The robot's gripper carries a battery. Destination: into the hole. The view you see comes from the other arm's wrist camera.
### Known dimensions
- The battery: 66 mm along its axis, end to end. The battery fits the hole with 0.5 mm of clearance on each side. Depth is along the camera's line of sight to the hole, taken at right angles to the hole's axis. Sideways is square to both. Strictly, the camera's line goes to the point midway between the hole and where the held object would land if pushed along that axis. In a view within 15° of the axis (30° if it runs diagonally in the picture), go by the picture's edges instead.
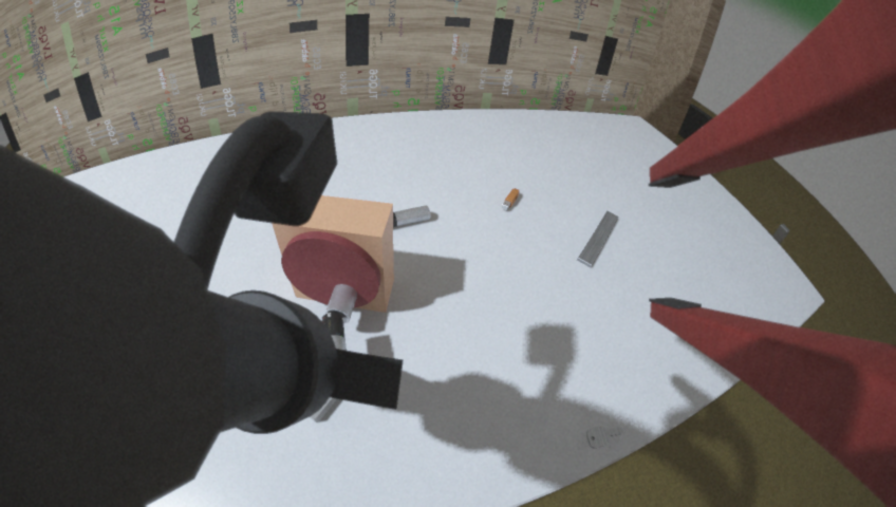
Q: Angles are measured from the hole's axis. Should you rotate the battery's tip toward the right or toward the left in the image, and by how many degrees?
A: Toward the right, 18°

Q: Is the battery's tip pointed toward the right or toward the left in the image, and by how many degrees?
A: Toward the left, 18°

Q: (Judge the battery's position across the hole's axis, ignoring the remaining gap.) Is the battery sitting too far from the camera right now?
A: No

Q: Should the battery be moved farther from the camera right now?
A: Yes

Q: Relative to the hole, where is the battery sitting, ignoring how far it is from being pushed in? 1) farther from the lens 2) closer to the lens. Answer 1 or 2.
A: 2

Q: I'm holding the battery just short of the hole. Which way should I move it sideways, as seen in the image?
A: Right.
